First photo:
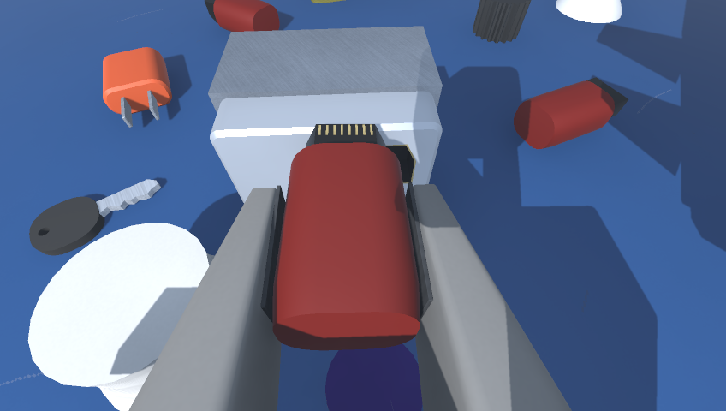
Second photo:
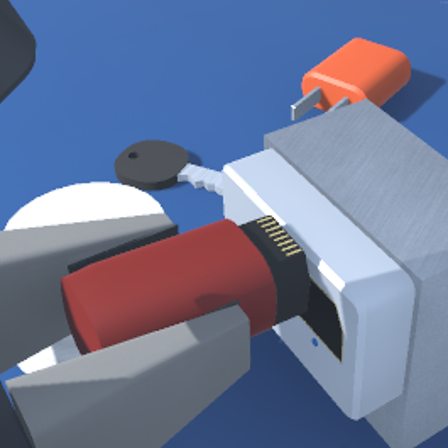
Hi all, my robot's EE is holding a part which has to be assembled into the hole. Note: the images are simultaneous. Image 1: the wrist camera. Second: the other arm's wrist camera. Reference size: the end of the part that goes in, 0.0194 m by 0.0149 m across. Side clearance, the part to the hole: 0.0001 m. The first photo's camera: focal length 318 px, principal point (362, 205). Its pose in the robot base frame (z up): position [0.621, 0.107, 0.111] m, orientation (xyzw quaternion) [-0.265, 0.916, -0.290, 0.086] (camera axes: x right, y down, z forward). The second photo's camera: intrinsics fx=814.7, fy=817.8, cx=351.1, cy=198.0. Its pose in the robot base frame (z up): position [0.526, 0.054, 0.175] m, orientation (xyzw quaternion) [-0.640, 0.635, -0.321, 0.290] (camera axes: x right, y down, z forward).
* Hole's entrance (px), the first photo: (378, 166)
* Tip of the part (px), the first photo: (346, 148)
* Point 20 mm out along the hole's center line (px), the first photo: (385, 228)
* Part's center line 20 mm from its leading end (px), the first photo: (346, 212)
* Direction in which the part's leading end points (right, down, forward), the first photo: [-0.04, -0.78, 0.62]
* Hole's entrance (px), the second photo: (316, 309)
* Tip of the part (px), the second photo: (286, 258)
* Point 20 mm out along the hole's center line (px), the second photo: (236, 349)
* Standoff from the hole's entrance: 2.2 mm
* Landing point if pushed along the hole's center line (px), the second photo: (294, 254)
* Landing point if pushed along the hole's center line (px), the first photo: (345, 142)
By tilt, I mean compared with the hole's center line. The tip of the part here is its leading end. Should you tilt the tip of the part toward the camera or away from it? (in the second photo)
toward
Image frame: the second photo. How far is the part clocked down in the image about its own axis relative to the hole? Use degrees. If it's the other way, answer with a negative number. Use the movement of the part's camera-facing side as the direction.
2
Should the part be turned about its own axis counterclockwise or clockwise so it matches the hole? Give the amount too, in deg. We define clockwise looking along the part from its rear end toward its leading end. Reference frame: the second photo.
2 degrees counterclockwise
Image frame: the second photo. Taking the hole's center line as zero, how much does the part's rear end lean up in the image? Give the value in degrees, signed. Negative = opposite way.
3
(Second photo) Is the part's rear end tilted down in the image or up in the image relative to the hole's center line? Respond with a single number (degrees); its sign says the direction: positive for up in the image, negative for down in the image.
3
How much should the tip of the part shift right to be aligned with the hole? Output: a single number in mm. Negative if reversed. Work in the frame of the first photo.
8.2
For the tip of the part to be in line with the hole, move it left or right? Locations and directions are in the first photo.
Right
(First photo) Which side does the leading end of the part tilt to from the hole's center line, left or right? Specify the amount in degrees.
1 degree right
